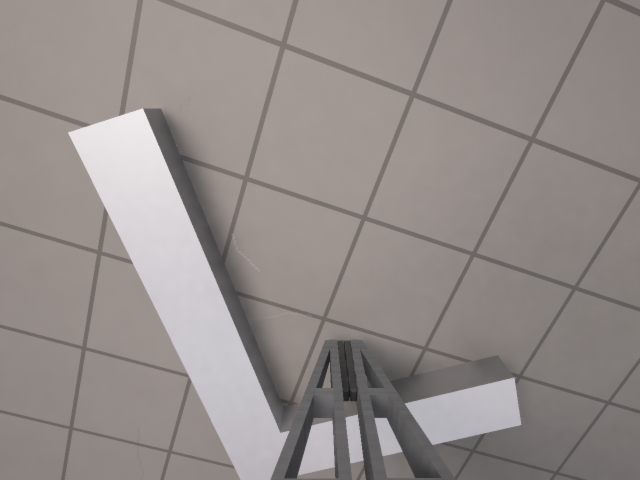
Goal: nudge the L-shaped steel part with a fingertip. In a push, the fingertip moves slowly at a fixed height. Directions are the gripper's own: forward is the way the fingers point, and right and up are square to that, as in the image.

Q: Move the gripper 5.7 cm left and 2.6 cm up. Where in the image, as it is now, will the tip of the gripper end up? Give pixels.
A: (168, 276)

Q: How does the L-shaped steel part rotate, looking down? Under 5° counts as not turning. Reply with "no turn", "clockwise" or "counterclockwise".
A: counterclockwise

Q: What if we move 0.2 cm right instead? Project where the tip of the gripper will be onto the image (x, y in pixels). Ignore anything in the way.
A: (348, 344)

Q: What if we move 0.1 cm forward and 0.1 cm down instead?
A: (343, 345)

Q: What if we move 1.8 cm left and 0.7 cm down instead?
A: (290, 362)
